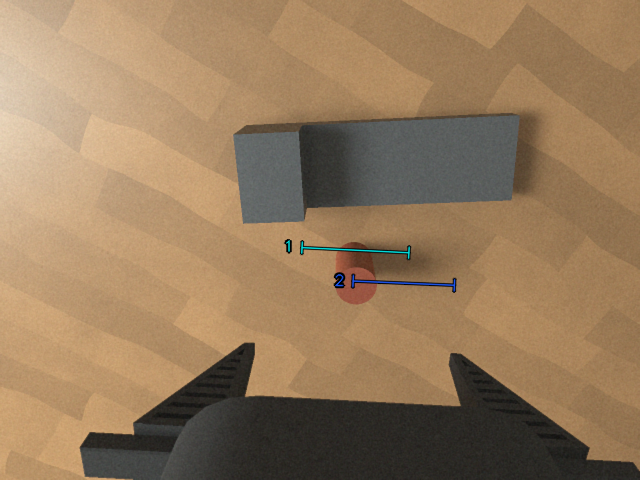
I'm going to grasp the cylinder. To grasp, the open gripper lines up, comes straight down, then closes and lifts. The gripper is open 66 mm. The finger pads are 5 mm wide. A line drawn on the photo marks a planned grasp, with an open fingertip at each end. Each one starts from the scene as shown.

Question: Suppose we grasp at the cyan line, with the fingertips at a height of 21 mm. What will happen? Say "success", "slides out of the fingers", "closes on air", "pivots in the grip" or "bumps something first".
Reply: slides out of the fingers

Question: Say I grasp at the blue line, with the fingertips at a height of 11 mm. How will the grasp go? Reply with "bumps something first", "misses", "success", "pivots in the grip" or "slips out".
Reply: bumps something first
